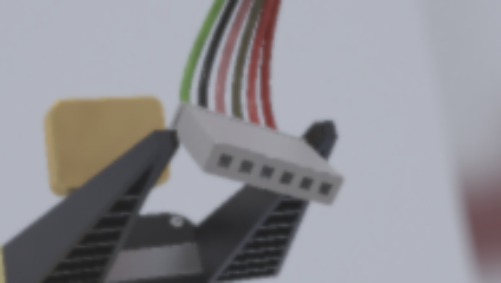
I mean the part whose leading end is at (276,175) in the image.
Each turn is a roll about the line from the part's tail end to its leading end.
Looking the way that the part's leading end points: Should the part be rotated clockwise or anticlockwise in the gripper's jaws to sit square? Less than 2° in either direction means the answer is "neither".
Clockwise
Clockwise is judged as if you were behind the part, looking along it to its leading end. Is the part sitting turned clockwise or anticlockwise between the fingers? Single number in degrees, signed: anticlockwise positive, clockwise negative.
+19
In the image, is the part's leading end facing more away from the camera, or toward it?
Toward
